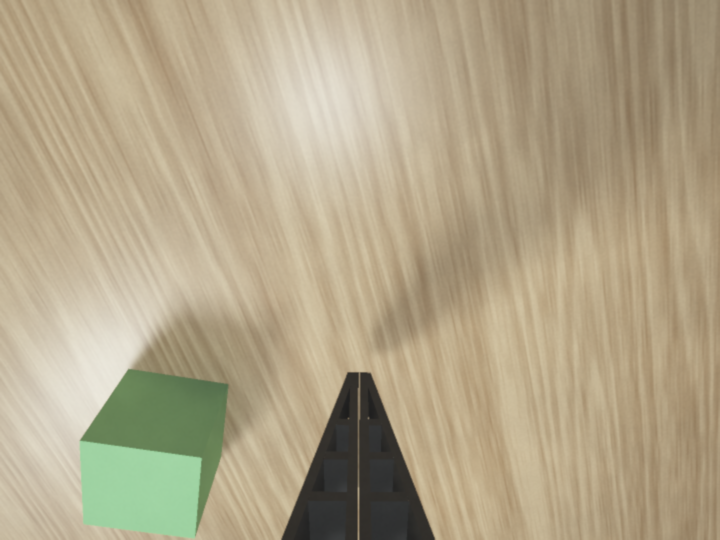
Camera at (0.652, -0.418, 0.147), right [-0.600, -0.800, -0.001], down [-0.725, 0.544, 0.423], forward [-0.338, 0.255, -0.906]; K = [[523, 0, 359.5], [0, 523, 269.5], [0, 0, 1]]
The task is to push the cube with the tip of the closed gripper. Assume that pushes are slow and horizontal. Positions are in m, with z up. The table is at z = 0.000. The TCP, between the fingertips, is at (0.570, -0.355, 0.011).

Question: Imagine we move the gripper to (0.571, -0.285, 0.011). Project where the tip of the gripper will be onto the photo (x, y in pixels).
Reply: (199, 478)

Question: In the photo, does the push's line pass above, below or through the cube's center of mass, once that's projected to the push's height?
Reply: Below it

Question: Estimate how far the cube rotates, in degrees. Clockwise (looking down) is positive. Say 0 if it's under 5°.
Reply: 30

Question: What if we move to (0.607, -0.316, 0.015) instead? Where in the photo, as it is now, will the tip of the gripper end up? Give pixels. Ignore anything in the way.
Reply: (184, 375)

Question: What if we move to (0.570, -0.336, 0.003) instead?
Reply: (313, 397)
